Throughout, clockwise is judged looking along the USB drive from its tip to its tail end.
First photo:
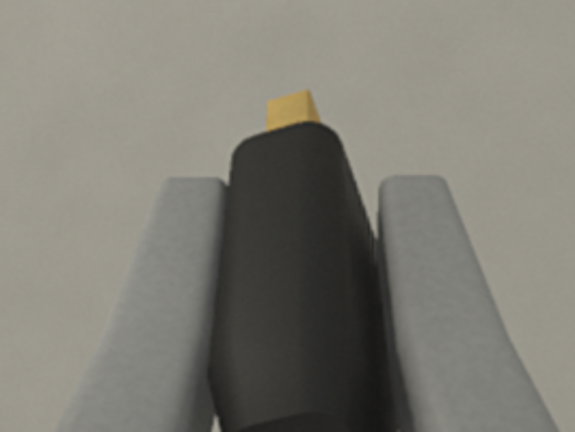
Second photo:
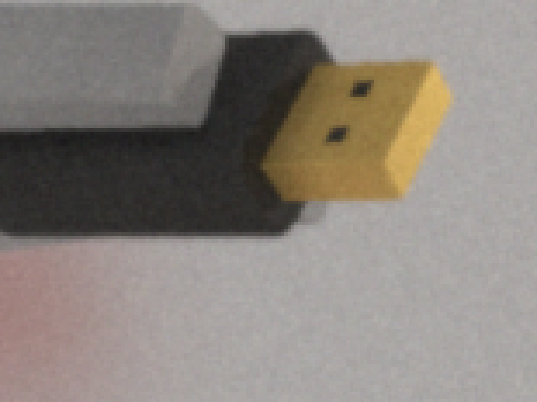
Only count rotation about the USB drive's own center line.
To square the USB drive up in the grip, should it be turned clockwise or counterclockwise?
Counterclockwise
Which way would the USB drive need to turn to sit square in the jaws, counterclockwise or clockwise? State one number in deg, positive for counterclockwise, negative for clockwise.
18
